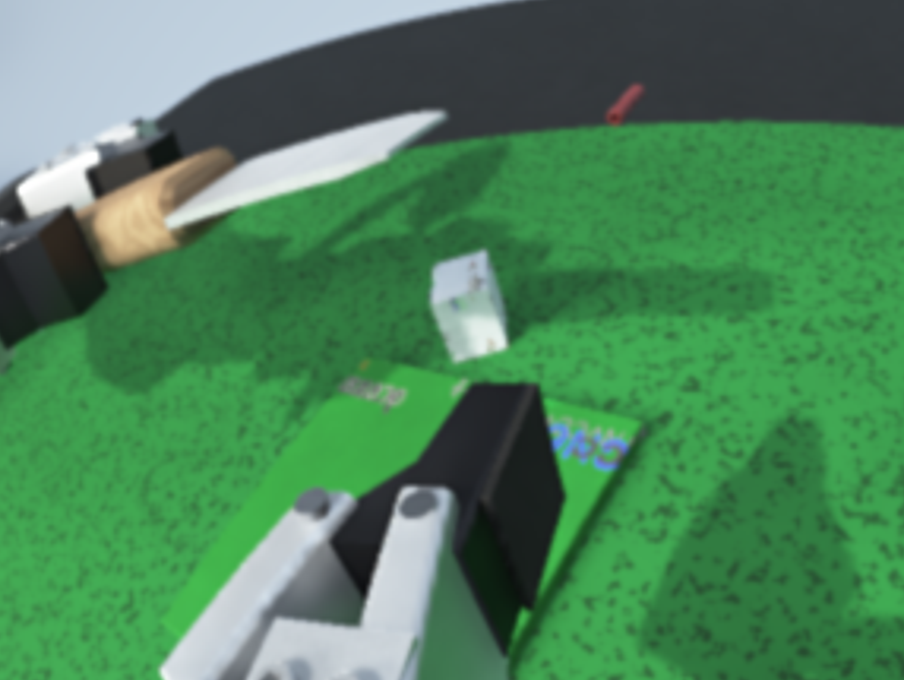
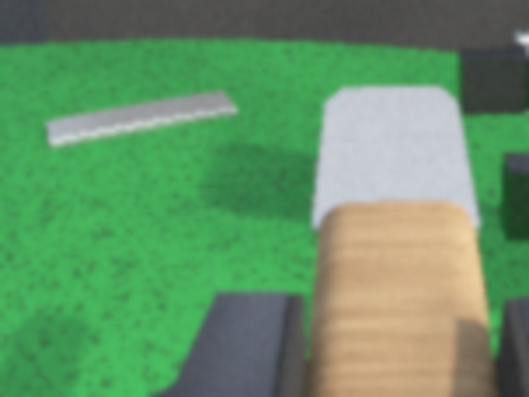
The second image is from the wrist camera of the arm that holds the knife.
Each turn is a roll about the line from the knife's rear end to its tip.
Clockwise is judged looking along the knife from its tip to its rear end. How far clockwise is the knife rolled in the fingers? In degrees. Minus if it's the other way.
3

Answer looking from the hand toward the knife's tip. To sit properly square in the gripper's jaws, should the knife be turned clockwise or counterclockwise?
Clockwise
